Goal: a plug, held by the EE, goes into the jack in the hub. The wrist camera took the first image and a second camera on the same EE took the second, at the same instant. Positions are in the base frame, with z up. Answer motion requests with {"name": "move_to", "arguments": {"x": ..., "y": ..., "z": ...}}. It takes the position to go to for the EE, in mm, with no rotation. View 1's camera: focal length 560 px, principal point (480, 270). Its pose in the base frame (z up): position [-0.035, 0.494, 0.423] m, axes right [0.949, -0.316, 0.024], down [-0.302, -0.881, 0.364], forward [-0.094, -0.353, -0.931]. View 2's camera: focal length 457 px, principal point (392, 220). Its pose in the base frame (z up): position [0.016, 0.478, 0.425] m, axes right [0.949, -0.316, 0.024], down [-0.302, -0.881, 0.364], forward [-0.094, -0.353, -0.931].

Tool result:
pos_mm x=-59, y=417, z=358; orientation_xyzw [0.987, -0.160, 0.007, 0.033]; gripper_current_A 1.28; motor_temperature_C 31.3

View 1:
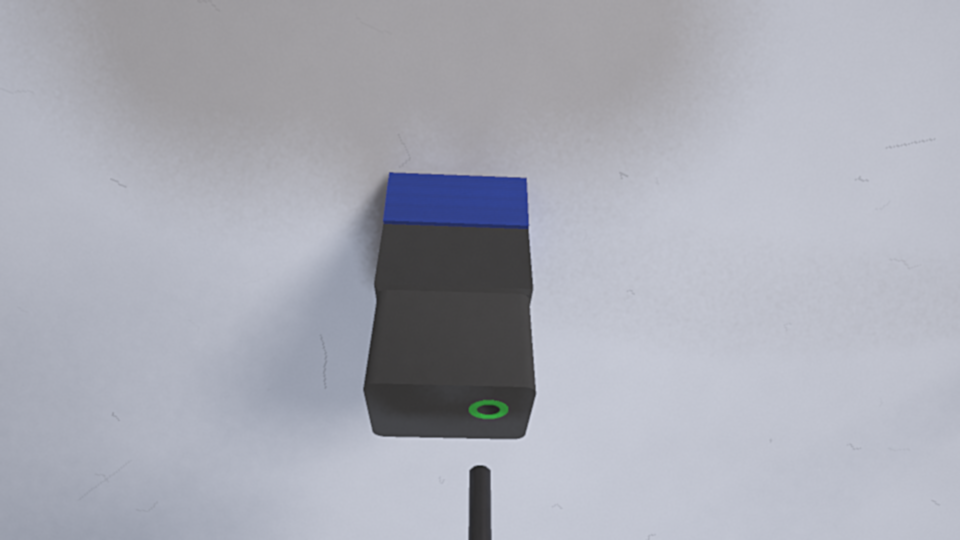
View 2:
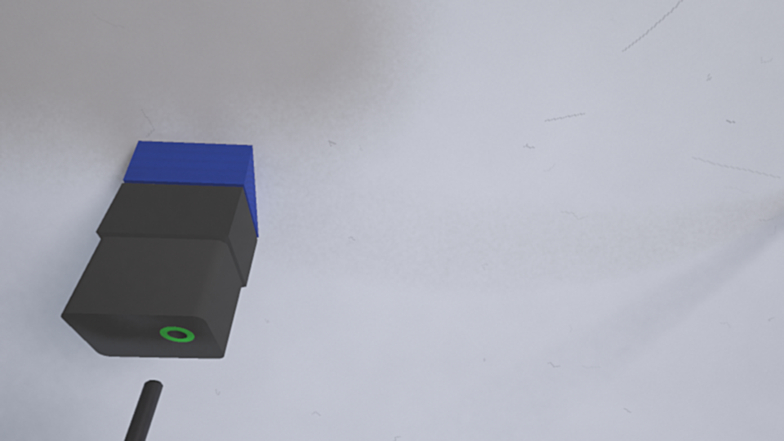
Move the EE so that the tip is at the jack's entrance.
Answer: {"name": "move_to", "arguments": {"x": -55, "y": 422, "z": 348}}
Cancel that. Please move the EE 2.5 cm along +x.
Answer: {"name": "move_to", "arguments": {"x": -34, "y": 417, "z": 358}}
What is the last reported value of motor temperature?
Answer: 31.3 C
